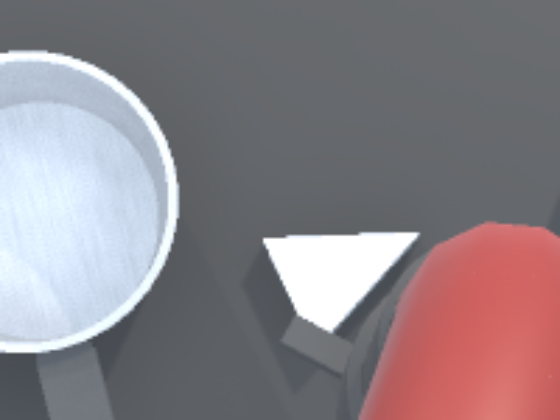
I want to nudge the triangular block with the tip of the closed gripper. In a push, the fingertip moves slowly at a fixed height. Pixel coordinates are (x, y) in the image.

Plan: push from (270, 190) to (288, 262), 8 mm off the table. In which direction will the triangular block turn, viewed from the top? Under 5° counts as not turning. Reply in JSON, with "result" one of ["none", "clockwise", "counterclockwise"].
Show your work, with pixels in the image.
In the image, it goes mostly down.
The center of mass is at (332, 275).
The push's line passes left of the center of mass.
Pushing down, left of the center of mass, turns it counterclockwise.
Answer: {"result": "counterclockwise"}
